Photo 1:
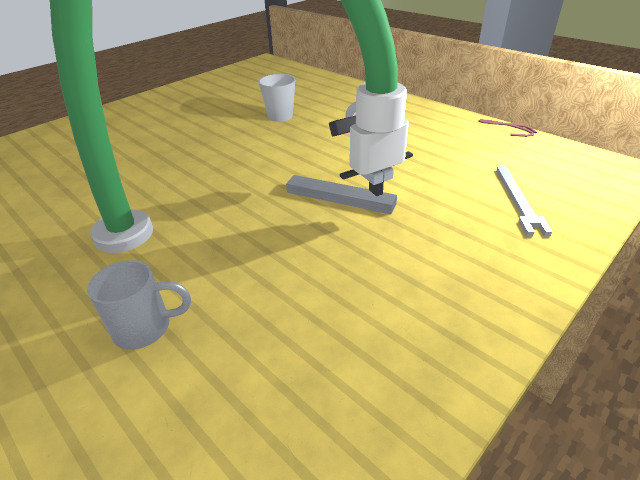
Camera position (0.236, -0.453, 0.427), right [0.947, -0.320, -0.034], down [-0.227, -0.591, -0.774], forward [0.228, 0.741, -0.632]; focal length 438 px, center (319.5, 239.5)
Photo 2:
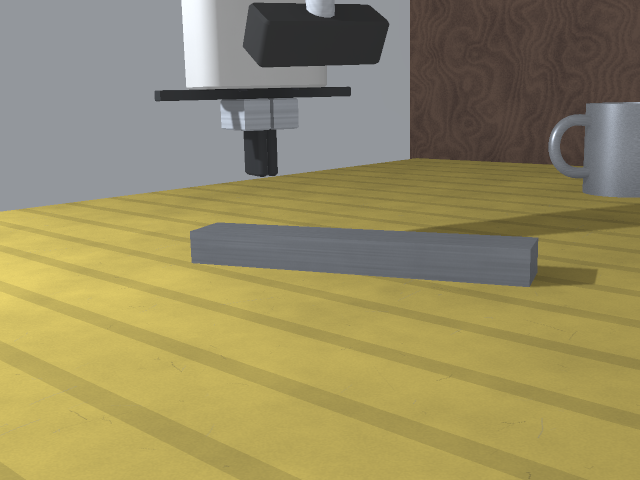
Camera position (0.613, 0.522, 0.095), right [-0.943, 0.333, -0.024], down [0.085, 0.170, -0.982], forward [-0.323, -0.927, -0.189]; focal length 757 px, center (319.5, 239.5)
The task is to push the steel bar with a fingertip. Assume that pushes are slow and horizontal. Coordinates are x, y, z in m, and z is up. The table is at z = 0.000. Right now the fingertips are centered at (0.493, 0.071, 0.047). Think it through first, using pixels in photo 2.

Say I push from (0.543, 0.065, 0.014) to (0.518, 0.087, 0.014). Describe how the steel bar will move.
Center of mass: (355, 251)
Path: (181, 232) to (229, 235)
Looking along the push, its line passes 0.002 m left of the center of mass.
That leaves almost no lever to turn it.
Answer: It slides along with almost no turn.
